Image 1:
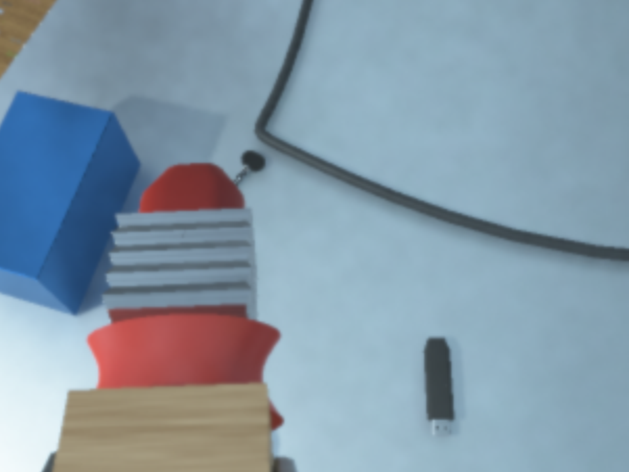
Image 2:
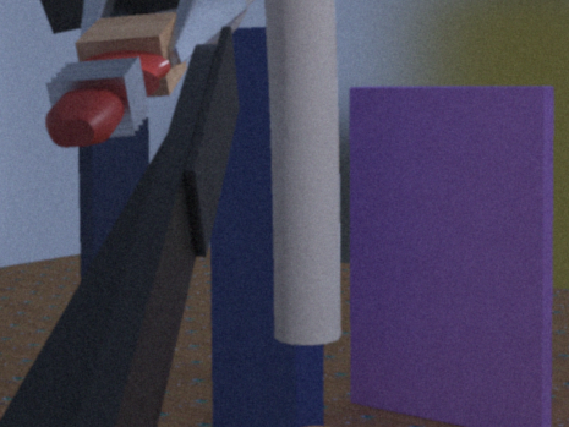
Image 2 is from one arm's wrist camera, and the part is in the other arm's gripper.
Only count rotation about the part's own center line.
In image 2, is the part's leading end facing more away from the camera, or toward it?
Toward
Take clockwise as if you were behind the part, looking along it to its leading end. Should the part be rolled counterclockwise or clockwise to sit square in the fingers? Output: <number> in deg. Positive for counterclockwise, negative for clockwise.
-6.7
